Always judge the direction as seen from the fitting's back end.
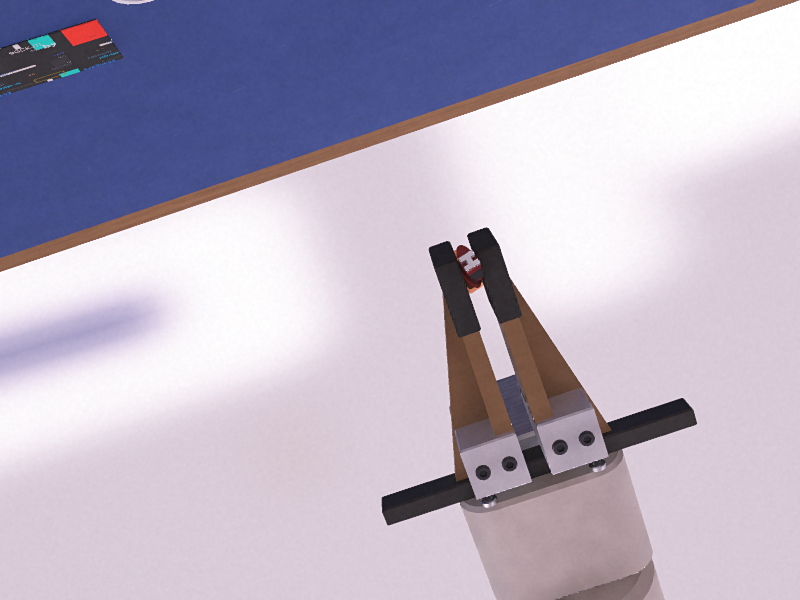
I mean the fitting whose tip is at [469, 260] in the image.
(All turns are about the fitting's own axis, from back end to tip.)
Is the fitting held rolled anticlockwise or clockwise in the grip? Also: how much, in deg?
clockwise, 13°
